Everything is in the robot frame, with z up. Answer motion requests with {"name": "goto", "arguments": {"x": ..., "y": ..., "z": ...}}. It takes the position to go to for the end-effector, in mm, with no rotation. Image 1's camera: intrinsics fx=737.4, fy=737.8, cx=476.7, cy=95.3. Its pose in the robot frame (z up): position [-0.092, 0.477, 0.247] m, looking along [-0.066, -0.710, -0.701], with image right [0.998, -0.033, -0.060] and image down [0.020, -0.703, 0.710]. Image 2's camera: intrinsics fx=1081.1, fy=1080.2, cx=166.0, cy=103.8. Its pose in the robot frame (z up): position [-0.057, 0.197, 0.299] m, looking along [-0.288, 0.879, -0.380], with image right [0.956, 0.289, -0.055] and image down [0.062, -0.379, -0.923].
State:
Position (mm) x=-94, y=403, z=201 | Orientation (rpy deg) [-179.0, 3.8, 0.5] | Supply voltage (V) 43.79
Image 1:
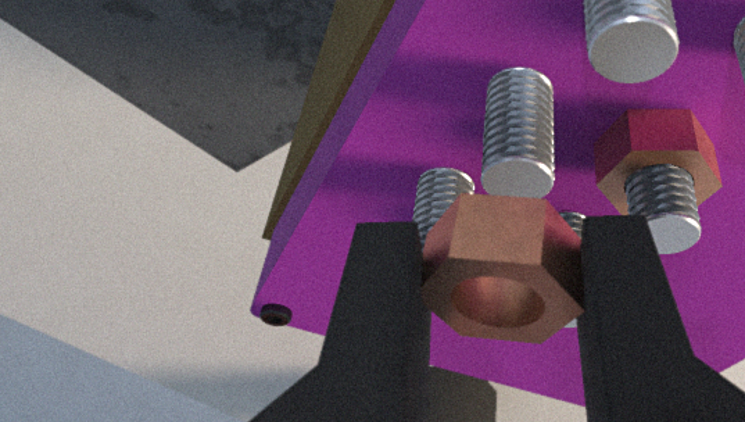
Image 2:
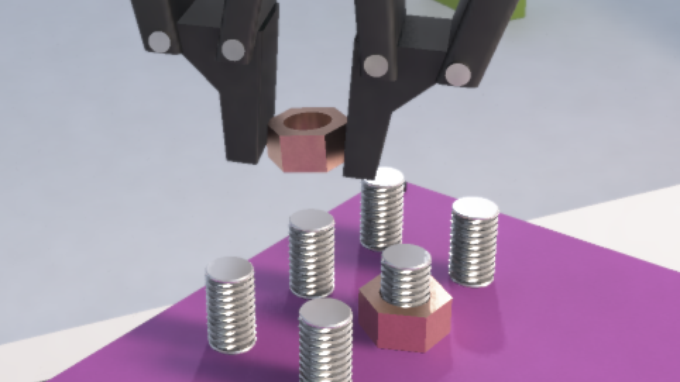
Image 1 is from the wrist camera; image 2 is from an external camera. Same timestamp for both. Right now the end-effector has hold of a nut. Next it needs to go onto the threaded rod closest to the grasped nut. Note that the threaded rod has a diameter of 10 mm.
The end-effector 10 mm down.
{"name": "goto", "arguments": {"x": -94, "y": 403, "z": 191}}
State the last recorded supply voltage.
43.79 V
